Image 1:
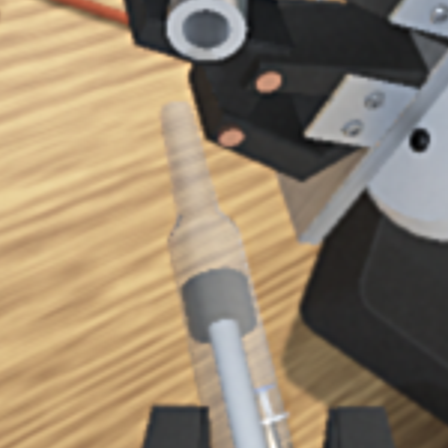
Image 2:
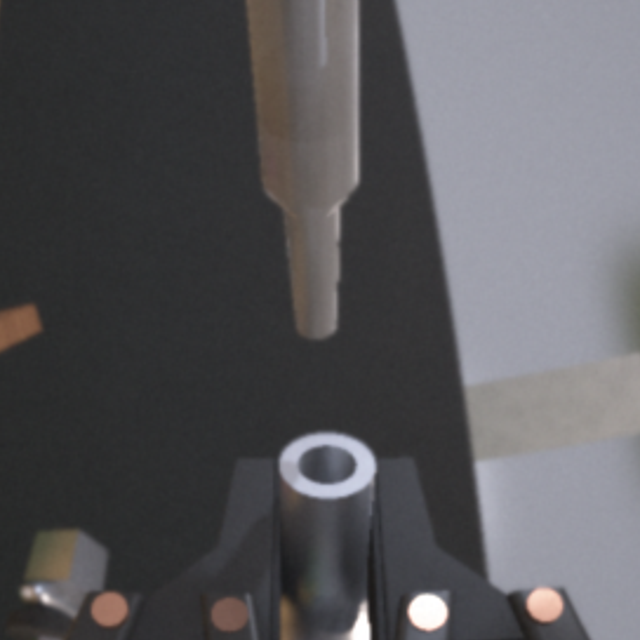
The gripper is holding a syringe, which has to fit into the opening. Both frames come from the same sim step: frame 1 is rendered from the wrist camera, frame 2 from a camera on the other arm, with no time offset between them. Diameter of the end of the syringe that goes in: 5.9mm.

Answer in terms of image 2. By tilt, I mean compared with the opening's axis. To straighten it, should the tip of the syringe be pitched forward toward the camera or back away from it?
The tip should be pitched forward toward the camera.
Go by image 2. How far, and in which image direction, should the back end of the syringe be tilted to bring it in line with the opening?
2° to the right
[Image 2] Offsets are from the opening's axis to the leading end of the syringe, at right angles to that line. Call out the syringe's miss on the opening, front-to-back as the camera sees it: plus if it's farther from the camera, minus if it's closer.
+3.2 mm
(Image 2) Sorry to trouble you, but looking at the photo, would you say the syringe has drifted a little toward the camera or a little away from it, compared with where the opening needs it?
away
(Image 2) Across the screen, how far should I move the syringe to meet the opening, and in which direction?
1.8 mm to the right
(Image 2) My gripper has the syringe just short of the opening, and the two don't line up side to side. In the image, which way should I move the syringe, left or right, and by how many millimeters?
Right, 1.8 mm
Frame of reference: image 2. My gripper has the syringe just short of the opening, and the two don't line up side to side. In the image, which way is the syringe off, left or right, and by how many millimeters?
Left, 1.8 mm
